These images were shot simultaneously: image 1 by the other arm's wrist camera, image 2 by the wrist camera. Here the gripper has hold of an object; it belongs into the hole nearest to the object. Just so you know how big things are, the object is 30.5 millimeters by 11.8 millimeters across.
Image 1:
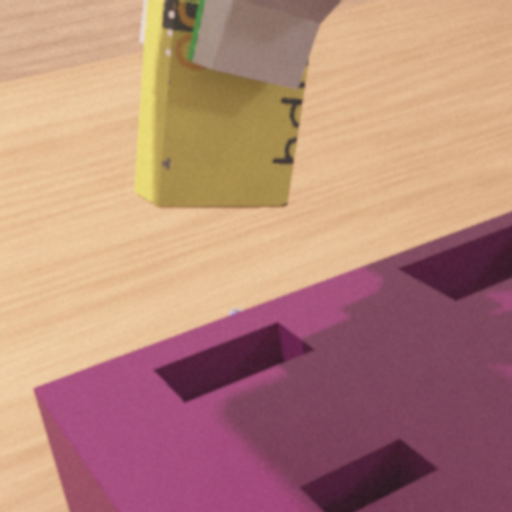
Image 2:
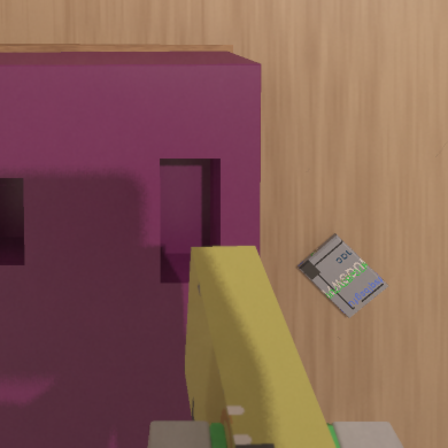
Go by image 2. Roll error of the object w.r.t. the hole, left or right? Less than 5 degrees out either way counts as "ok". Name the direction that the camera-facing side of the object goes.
ok
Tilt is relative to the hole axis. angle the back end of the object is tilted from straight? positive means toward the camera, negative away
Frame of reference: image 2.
-15°
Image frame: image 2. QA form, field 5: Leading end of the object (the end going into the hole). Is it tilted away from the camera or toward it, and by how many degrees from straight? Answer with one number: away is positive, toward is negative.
-15°
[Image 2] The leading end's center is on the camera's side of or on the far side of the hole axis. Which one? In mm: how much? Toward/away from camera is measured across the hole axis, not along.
1.0 mm to the camera's side
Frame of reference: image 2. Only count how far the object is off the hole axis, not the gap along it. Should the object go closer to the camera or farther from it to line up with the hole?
Farther
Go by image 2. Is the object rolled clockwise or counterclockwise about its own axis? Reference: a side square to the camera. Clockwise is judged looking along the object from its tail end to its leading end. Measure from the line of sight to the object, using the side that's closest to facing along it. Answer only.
Clockwise
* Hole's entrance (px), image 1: (234, 359)
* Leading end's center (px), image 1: (212, 201)
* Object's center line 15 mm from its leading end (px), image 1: (220, 128)
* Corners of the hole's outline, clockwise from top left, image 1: (152, 369), (277, 321), (315, 349), (184, 403)
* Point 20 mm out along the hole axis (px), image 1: (226, 286)
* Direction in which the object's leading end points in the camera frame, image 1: [-0.13, 0.89, 0.43]
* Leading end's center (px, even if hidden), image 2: (217, 307)
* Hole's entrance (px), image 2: (190, 221)
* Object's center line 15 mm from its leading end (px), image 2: (237, 386)
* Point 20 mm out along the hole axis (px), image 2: (201, 258)
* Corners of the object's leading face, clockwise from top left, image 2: (193, 247), (250, 246), (238, 362), (187, 364)
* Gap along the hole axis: 40.7 mm
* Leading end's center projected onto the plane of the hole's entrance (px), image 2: (190, 217)
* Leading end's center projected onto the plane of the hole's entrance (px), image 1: (230, 361)
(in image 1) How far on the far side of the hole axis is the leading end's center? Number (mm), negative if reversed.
-0.5
